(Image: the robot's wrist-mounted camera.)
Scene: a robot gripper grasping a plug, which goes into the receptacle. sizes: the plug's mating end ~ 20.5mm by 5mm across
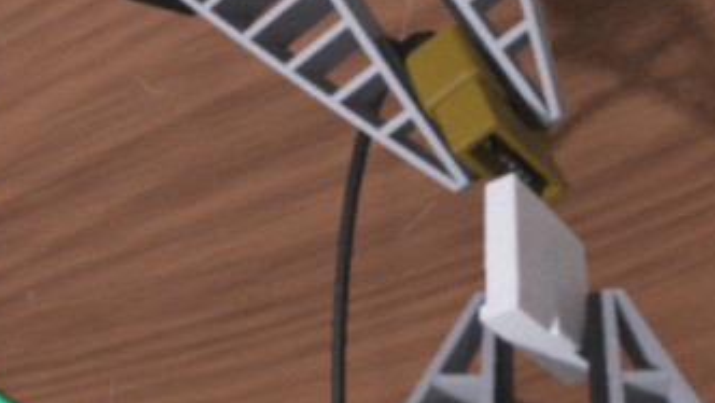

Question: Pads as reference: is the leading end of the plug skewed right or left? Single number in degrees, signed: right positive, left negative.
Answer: -2.0
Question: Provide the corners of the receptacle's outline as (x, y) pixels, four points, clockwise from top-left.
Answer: [465, 152], [494, 131], [560, 191], [534, 209]
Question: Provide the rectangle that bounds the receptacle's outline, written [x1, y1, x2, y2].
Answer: [465, 131, 560, 209]
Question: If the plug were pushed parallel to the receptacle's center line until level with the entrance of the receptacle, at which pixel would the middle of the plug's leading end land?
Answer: [515, 173]
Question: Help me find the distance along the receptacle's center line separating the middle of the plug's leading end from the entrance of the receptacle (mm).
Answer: 9.3
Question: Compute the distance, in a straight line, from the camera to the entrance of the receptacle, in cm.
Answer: 13.2 cm
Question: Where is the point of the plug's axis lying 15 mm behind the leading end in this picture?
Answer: [541, 297]
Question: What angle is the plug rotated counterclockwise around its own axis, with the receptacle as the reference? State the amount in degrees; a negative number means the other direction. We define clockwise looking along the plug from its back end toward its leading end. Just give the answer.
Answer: 0.0
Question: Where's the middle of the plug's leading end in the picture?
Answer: [536, 215]
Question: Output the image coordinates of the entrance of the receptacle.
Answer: [515, 172]
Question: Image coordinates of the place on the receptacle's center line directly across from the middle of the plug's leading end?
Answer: [536, 215]
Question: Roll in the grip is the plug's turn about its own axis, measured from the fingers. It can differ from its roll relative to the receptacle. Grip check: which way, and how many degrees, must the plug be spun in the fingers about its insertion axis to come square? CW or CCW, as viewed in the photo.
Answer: CW 30.2°
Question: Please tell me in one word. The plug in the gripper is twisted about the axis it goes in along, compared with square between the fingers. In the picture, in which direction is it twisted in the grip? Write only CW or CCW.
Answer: CCW
